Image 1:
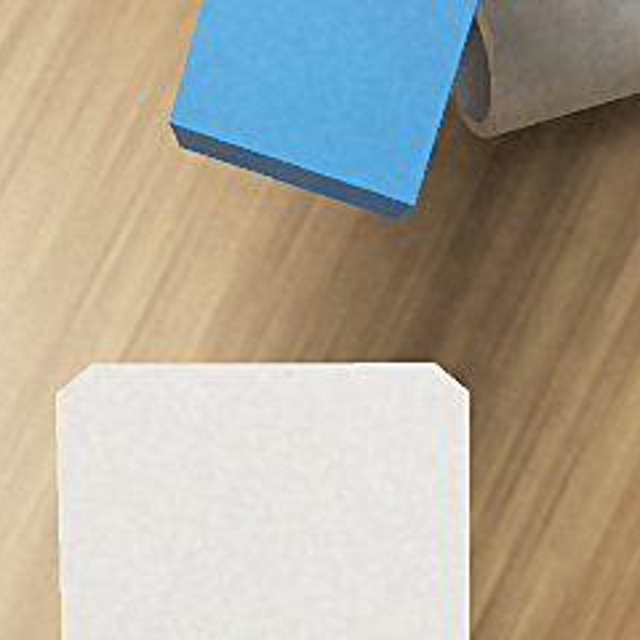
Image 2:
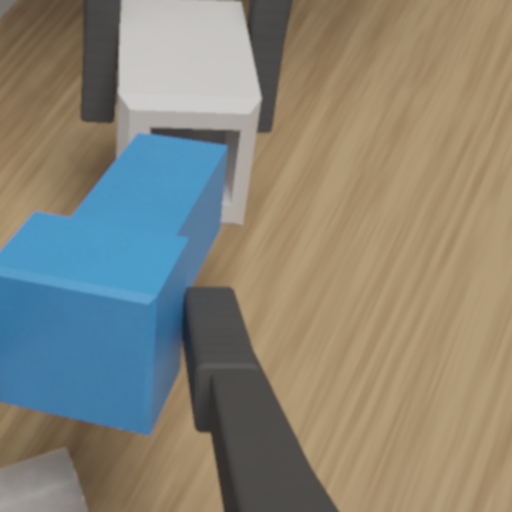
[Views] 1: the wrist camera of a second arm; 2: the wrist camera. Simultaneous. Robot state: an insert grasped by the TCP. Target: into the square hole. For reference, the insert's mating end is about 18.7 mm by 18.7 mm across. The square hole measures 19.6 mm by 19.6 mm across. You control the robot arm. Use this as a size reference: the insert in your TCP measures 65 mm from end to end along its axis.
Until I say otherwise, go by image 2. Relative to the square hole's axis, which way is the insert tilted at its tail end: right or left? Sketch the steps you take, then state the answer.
Tip at (179, 181)
50 mm back along its center line: (101, 305)
If it were straight, that would be at (191, 346)
The difference has a component of 85.4 px left
At about 6.0 px/mm, that's 85.4 / 6.0 = 14.2 mm
Its tail end leans asin(14.2 / 50) = 16° that way, so its tip points right
Answer: left

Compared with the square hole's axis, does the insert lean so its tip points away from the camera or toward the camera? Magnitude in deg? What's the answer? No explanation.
away, 10 degrees

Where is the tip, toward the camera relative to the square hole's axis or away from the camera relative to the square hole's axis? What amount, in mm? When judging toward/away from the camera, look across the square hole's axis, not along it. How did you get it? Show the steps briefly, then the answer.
Image 2: tip at (179, 181), square hole at (191, 167)
Image 1: tip at (290, 174), square hole at (247, 383)
Let g be the gap along the axis, d the offset away from image 2's camera, and s the offset to the right in image 2
s ≈ -2.8 mm
In image 2 it looks 2.6 mm out along the axis: 0.54 g + 0.84 d + 0.01 s = 2.6
In image 1 it looks 15.8 mm out along the axis: 0.99 g - 0.1 d + 0.01 s = 15.8
Solving: g = 15.3 mm, d = -6.7 mm
Answer: toward, 6.7 mm

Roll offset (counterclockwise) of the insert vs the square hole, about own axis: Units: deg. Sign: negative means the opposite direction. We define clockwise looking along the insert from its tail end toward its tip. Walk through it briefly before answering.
Across its tip, its midline runs from (136, 174) to (224, 188)
Matched to the square hole, that would run from (136, 173) to (223, 189)
So it's rolled about 2° counterclockwise
Answer: 2
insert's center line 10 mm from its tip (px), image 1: (329, 43)
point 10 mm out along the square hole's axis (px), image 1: (245, 258)
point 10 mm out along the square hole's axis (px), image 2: (194, 192)
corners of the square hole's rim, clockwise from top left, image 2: (150, 126), (241, 130), (231, 205), (145, 202)
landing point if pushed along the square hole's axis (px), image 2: (177, 142)
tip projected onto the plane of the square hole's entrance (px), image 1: (292, 374)

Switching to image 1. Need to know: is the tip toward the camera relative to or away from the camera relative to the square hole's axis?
toward

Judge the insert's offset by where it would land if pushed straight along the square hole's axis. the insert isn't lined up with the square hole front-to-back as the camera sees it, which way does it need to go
back, away from the camera
